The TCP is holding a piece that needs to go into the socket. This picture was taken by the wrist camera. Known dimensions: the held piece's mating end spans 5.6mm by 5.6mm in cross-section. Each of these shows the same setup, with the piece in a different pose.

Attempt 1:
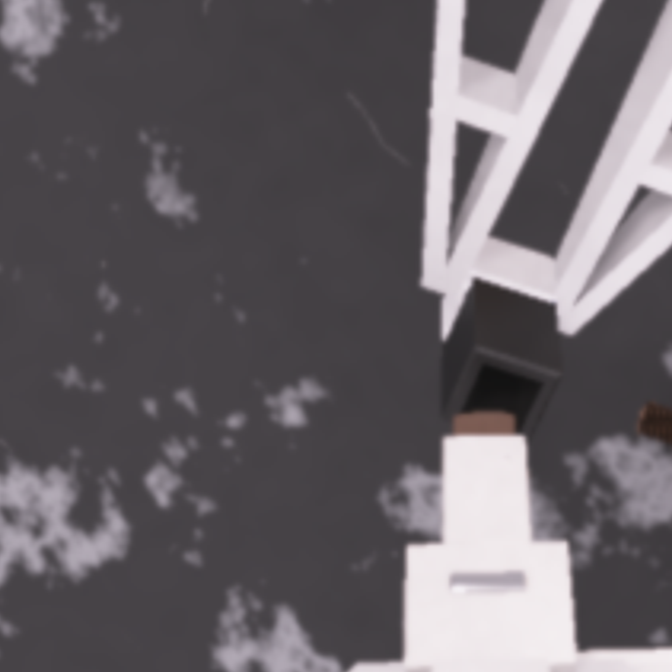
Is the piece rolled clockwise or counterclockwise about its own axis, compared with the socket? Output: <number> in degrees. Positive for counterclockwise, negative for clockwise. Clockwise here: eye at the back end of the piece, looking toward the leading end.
22
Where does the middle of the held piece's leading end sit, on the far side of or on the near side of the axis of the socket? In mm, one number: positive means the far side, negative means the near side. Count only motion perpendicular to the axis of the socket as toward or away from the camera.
-0.6
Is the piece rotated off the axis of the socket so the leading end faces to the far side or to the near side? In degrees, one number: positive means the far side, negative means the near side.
0
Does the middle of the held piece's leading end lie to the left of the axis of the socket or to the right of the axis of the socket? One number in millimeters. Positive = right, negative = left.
-1.8

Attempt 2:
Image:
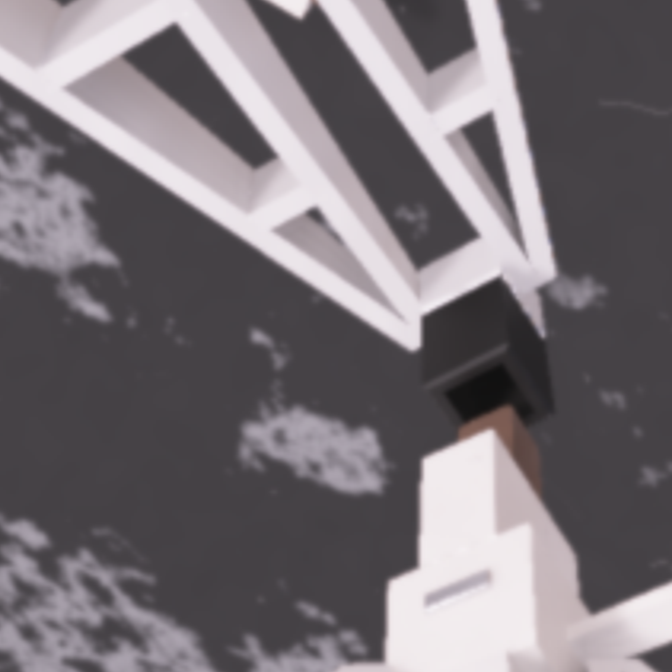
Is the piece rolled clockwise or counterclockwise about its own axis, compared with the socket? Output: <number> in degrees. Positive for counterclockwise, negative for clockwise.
-1
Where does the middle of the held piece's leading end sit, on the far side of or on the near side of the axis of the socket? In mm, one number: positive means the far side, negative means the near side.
2.7
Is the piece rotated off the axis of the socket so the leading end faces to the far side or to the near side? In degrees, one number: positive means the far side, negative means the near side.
-1
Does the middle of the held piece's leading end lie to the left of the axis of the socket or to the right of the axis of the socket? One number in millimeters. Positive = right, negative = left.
0.6

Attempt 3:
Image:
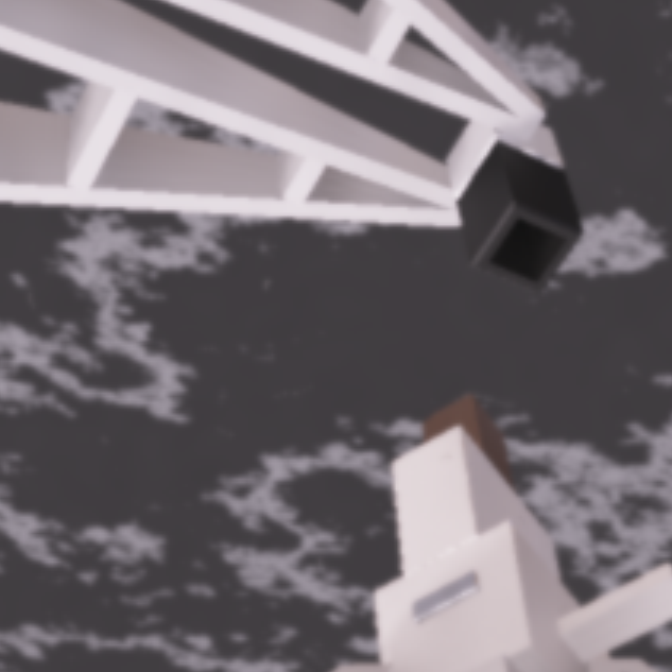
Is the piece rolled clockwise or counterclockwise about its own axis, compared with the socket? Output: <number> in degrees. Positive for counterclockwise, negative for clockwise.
-28
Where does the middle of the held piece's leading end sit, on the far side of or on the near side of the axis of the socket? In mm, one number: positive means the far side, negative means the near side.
-4.2
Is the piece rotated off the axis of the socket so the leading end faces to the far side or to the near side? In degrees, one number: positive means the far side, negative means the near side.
2
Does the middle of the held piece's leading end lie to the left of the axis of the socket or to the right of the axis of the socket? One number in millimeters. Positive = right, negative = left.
-10.4

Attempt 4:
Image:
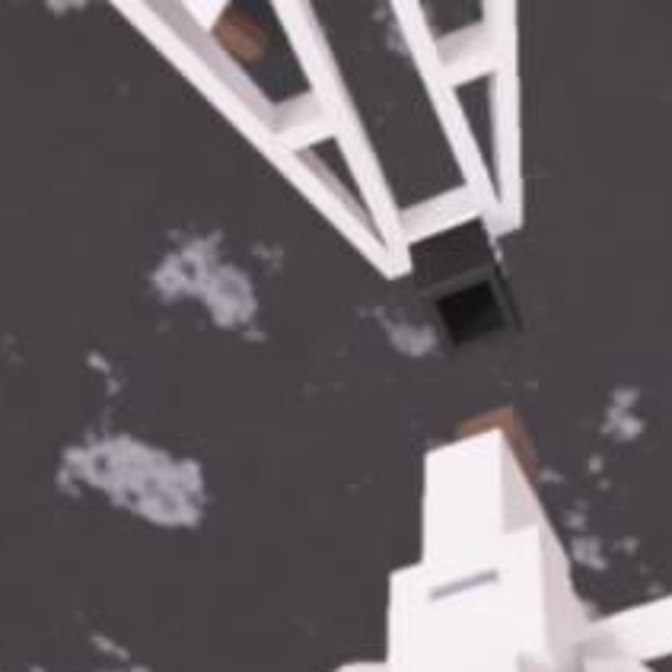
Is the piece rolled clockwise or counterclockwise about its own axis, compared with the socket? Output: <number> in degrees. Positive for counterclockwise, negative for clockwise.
3
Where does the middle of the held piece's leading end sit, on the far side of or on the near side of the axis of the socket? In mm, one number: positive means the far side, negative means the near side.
-3.0
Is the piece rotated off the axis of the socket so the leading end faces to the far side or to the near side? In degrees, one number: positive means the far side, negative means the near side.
-3
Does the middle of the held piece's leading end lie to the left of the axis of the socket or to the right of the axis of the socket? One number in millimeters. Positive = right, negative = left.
-0.4

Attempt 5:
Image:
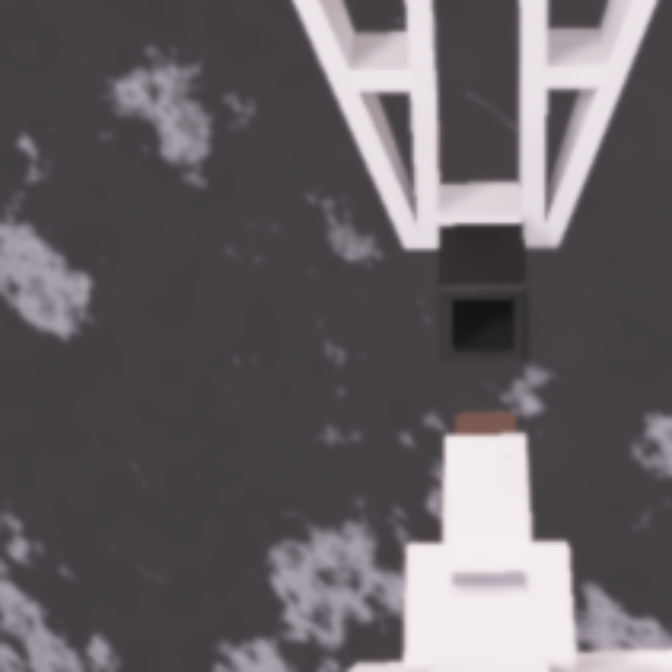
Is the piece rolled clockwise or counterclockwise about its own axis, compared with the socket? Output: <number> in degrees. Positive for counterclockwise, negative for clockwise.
0
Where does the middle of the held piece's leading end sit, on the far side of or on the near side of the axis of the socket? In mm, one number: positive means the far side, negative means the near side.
0.0
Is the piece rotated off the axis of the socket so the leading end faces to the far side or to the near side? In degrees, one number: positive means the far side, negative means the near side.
0
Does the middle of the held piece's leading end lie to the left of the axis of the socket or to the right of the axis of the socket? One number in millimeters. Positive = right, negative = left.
0.0

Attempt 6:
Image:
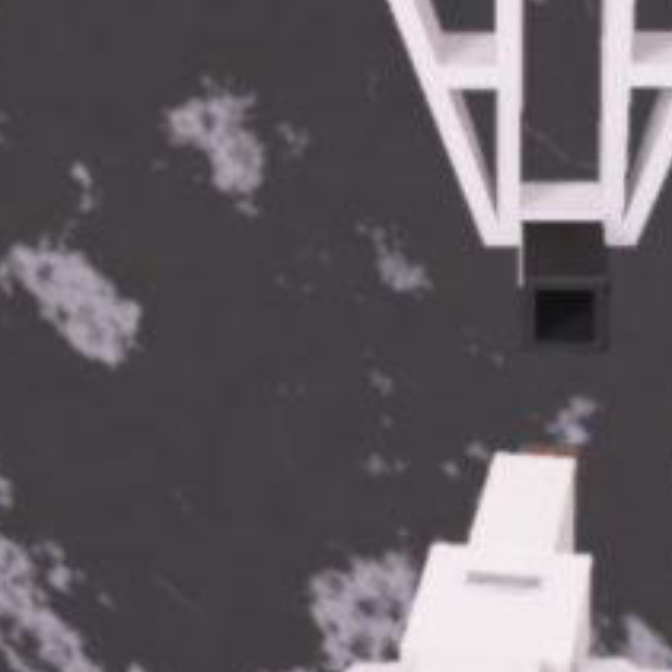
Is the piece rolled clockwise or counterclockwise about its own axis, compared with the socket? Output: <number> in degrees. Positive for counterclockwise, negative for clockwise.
0
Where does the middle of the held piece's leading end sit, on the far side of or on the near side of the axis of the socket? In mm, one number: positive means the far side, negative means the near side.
2.8
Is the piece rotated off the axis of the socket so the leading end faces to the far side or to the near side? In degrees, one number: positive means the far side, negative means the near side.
4
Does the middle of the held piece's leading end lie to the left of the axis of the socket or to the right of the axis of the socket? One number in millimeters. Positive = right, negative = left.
-2.1

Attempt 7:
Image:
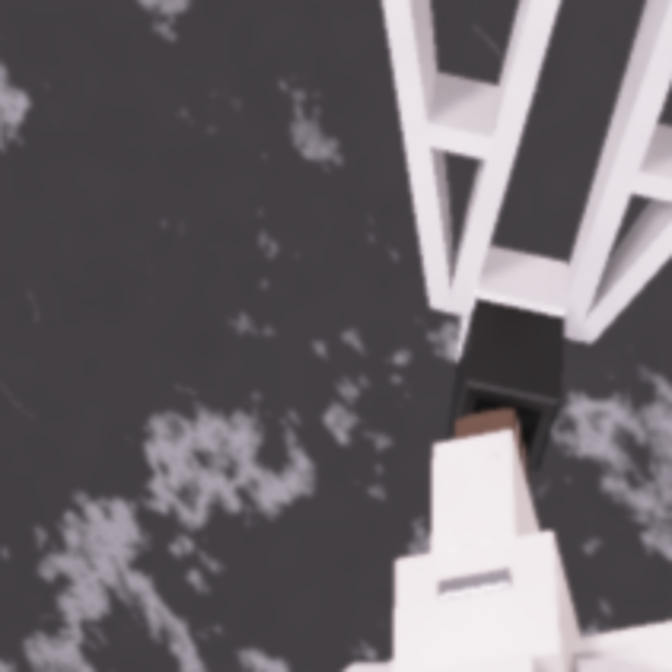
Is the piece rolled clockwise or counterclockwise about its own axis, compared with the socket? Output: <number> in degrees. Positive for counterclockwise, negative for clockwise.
26
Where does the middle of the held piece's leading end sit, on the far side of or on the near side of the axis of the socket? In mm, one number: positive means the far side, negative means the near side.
-0.4
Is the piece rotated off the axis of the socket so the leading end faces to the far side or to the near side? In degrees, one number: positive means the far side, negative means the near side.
5
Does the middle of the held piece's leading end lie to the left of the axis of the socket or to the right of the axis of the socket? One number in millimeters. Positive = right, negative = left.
-1.1

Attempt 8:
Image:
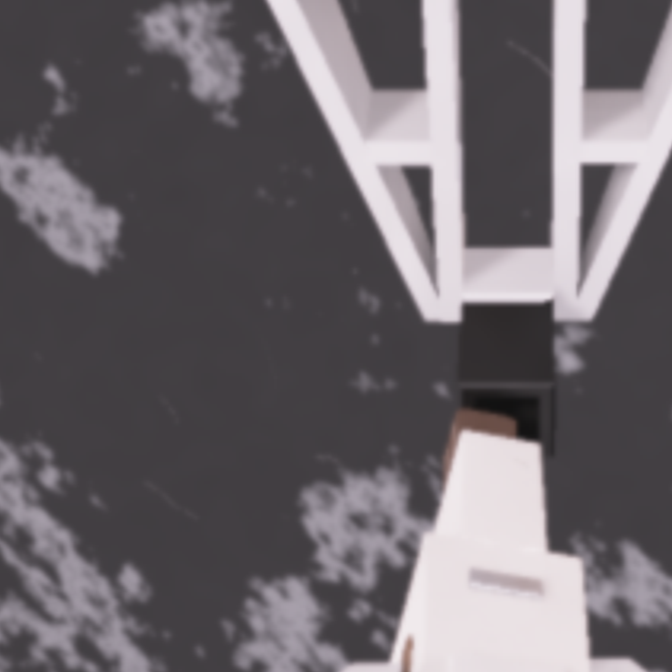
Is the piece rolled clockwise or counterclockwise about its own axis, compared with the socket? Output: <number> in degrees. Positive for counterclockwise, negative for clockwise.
-14
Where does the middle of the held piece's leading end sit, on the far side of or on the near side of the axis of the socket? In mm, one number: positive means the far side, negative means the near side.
0.1
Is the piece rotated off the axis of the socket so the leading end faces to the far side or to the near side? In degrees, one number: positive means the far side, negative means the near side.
4
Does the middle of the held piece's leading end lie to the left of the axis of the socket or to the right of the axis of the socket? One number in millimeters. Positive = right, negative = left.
-2.5
